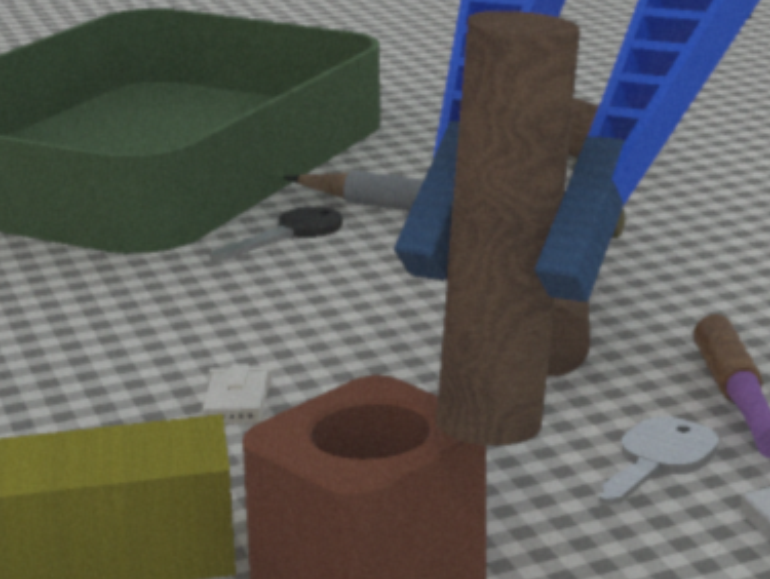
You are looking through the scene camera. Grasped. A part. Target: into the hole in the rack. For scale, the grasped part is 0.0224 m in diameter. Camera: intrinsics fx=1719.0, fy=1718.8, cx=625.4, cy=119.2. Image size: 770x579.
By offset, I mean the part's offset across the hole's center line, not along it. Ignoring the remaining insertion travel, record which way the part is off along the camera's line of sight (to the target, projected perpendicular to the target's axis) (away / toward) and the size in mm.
Toward, 12.2 mm

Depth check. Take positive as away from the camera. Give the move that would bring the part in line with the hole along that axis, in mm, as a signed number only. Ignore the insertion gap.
+12.2

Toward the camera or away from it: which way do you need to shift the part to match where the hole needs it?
Away

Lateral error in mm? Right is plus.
25.1 mm

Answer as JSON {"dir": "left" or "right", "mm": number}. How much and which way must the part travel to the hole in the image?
{"dir": "left", "mm": 25.1}

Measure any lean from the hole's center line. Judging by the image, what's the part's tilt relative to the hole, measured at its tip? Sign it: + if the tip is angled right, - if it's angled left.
-5°

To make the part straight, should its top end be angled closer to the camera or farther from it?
It should be angled closer to the camera.

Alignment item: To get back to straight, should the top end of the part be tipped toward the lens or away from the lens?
The top end should be tipped 3° toward the lens.
